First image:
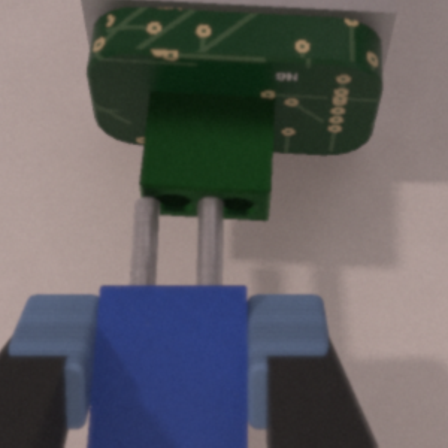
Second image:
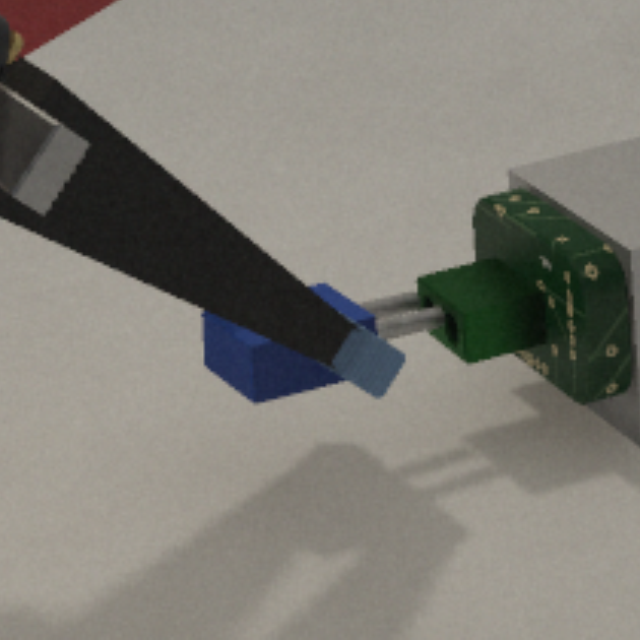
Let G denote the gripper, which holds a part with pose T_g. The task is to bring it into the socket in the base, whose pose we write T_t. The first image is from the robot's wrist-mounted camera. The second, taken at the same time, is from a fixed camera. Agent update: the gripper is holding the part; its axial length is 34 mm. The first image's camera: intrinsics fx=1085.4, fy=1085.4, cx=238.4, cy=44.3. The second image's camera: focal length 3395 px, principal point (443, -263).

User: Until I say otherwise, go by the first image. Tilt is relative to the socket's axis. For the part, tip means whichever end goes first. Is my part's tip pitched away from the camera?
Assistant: Yes.
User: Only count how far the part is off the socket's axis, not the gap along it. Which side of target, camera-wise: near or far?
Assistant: Near.
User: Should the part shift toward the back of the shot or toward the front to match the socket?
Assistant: Toward the back
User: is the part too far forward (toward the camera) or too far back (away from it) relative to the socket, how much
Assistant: too far forward, 0.8 mm
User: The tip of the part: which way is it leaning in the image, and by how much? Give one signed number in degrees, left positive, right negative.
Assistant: 3°
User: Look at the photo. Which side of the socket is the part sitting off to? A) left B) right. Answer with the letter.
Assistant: A
